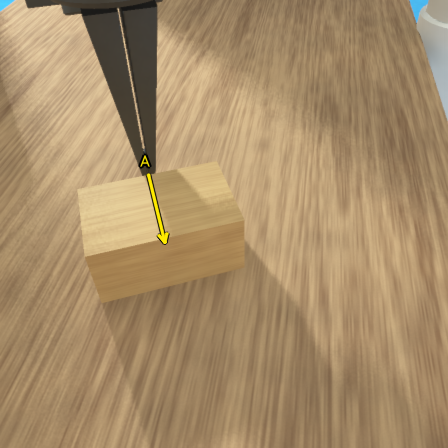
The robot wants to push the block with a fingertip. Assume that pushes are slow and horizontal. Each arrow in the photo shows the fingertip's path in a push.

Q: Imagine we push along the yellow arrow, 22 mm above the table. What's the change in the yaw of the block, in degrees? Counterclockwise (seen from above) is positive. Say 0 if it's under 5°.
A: 0
